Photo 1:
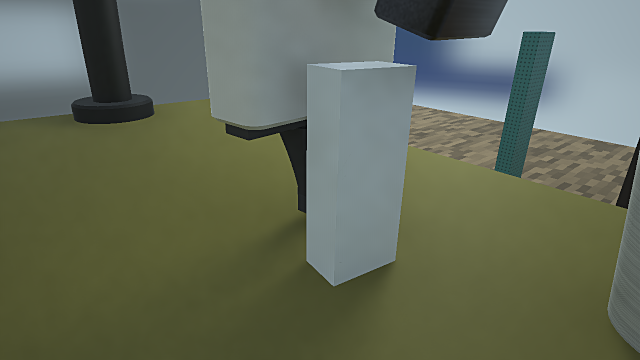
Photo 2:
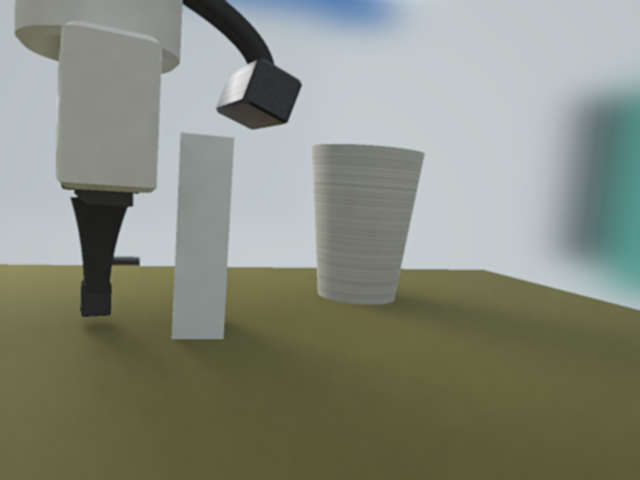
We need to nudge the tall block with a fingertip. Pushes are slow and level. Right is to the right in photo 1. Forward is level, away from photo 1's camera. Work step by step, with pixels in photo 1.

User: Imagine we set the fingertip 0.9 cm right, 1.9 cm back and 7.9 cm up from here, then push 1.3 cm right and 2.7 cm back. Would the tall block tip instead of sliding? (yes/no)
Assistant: Center of mass: (355, 173)
Path: (330, 80) to (363, 89)
The push is 8.4 cm up, and the edge of the base is 1.2 cm past the center of mass.
Tipping takes table friction over about 0.1, and most tables have more.
Answer: yes
